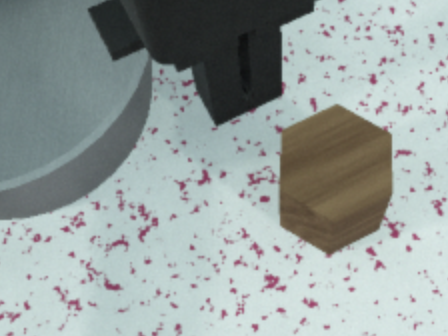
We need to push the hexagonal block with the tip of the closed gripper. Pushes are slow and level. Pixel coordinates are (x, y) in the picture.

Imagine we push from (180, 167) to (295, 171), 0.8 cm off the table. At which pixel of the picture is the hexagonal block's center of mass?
(332, 182)

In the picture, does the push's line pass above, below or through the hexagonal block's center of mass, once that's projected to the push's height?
Above it

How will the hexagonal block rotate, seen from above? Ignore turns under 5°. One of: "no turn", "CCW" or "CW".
CW
